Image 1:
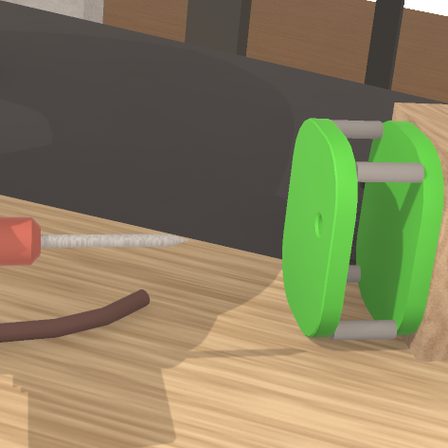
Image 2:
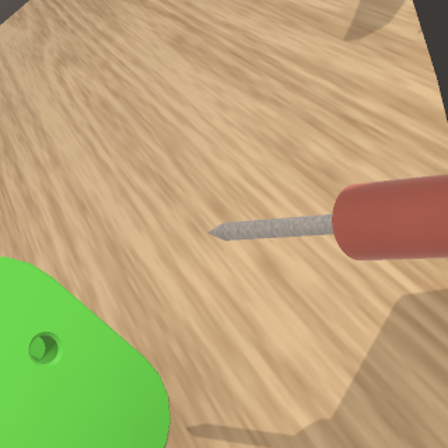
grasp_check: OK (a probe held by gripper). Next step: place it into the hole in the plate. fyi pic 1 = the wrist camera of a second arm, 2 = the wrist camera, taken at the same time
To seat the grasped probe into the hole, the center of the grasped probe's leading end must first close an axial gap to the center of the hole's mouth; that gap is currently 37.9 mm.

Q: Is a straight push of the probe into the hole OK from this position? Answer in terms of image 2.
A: Not yet. Move the probe 20.1 mm toward the bottom of the picture and 9.0 mm nearer to the camera. Then slide it straight in.
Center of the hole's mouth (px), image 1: [318, 224]
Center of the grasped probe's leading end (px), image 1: [187, 240]
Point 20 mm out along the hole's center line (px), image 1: [243, 224]
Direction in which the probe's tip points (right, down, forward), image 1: [0.97, 0.02, 0.25]
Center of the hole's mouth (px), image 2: [46, 349]
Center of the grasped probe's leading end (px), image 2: [209, 232]
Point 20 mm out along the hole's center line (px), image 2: [104, 353]
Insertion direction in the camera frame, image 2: [-0.76, -0.02, 0.65]
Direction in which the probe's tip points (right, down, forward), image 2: [-0.76, -0.03, 0.65]
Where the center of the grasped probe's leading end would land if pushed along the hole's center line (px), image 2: [88, 241]
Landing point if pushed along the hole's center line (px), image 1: [345, 240]
